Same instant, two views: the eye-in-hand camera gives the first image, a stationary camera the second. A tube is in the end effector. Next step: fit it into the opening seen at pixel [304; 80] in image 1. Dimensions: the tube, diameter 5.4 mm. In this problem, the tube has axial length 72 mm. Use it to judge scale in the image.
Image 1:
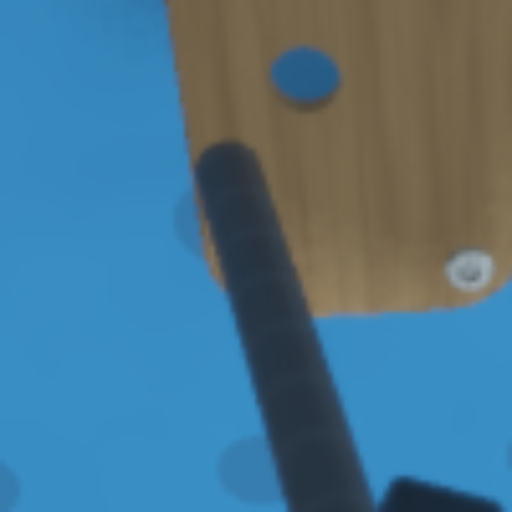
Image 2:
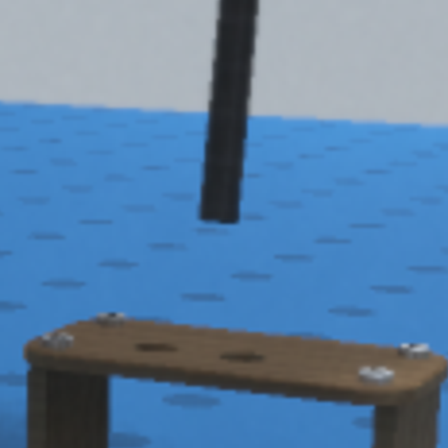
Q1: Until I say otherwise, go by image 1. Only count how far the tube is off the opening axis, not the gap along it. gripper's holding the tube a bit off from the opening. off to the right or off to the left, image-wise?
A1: to the left
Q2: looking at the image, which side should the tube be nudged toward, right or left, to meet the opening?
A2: right
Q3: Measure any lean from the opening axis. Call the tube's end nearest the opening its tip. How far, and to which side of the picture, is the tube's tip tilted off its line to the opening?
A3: 12° to the left
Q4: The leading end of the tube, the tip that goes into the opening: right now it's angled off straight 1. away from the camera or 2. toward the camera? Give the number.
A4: 1
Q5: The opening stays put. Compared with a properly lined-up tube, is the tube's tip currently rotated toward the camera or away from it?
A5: The tip is rotated 4° away from the camera.
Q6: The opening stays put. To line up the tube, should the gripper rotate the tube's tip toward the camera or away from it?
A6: Rotate the tip 4° toward the camera.
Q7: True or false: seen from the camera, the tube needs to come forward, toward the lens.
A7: False
